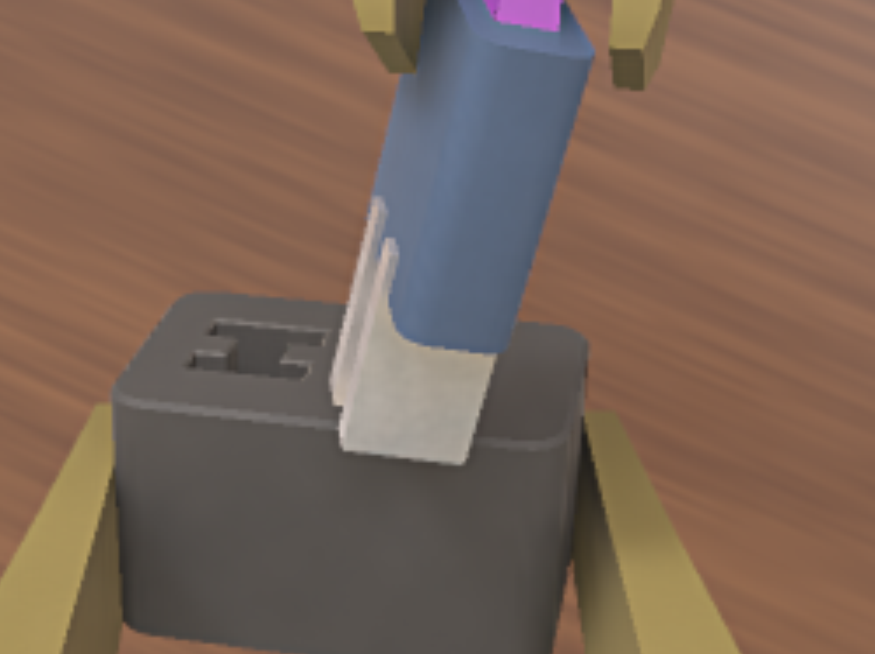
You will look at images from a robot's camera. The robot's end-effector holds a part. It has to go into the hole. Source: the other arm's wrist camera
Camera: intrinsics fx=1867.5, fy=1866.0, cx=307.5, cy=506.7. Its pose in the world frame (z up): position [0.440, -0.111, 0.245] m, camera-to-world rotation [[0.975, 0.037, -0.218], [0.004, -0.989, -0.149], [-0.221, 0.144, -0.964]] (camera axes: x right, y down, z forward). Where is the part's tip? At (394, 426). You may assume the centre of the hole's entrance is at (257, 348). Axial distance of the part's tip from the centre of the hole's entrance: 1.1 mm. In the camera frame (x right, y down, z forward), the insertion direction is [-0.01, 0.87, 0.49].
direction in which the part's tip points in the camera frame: [-0.20, 0.82, 0.54]
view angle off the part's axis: 60°
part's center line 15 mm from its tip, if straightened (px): (402, 200)
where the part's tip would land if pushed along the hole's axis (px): (393, 442)

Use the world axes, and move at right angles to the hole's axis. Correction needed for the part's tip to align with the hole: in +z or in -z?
-z

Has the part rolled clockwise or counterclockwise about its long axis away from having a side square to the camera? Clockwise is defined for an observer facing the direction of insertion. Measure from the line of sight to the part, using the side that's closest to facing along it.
counterclockwise

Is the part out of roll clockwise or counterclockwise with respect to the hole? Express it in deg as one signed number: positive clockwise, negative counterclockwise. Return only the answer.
-18

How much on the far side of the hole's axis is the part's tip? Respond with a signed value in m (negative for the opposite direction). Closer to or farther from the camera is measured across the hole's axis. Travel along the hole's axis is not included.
-0.0140

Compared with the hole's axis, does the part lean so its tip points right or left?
left

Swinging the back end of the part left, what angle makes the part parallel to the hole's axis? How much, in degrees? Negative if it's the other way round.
+11

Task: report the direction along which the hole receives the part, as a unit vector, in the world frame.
[-0.08, -0.93, -0.35]

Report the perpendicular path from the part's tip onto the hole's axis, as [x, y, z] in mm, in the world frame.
[-11.7, 5.1, -10.8]

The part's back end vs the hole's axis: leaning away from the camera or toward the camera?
toward

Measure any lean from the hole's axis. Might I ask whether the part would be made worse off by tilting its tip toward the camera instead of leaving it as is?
No

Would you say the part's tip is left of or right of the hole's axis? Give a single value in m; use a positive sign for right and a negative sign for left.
+0.0091

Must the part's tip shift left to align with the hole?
yes
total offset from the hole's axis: 0.0167 m
